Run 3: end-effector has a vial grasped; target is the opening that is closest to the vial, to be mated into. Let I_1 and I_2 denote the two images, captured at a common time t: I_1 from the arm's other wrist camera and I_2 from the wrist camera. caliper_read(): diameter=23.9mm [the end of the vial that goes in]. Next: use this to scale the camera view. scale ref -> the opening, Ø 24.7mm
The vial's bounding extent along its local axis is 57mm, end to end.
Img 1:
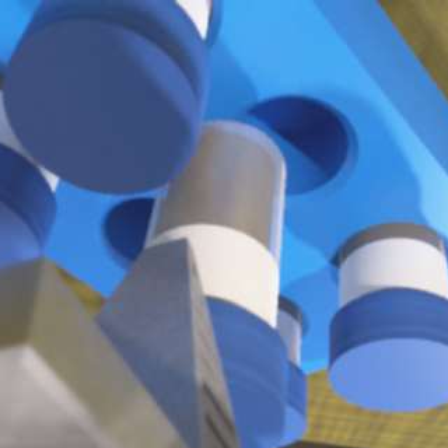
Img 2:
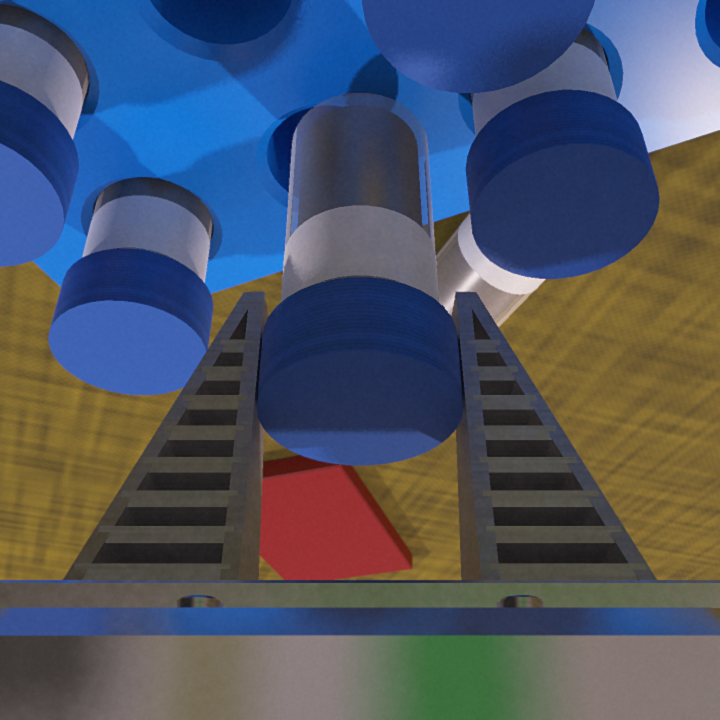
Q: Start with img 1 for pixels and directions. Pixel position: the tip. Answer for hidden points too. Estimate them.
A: [224, 168]

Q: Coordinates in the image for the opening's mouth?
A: [286, 156]

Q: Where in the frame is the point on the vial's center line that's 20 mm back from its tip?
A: [213, 242]

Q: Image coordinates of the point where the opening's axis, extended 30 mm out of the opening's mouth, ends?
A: [278, 266]

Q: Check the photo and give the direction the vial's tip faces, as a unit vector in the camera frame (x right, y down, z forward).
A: [0.15, -0.81, 0.56]

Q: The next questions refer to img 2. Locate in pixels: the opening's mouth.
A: [330, 165]

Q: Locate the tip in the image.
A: [359, 145]

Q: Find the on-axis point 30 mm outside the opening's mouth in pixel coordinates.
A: [327, 282]

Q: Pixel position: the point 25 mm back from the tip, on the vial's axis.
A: [359, 248]

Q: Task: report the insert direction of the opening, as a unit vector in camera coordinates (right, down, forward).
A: [0.00, -0.80, 0.60]

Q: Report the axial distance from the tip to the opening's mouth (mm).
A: 7

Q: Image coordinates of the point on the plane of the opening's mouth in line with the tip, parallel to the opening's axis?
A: [359, 119]

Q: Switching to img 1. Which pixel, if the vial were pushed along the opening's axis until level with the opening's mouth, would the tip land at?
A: [228, 145]

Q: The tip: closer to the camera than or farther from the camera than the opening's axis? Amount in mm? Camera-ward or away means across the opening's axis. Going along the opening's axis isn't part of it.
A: 2 mm closer

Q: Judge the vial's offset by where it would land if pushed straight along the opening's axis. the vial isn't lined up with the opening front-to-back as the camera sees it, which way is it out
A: forward, toward the camera

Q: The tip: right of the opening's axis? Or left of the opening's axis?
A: left
